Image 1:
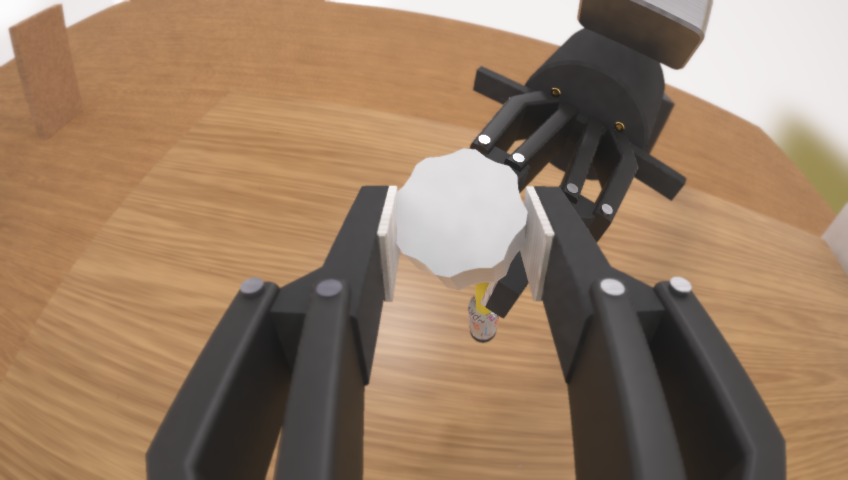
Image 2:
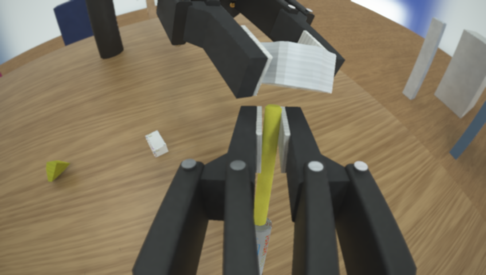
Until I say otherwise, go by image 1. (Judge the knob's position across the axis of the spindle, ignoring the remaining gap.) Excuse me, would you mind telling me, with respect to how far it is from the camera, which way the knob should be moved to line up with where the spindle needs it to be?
Nearer the camera
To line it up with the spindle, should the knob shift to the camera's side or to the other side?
the camera's side
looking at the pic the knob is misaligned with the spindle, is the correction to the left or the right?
to the right
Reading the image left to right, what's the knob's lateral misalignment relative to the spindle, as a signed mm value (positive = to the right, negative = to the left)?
-6.1 mm
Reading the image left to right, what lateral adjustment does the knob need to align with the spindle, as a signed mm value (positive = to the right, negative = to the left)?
+6.1 mm
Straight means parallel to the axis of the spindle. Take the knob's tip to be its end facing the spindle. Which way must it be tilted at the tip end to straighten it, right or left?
left
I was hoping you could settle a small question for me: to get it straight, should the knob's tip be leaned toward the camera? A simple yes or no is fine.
Yes
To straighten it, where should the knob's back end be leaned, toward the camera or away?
It should be leaned away from the camera.
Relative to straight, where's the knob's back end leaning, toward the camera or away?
It's leaning toward the camera.
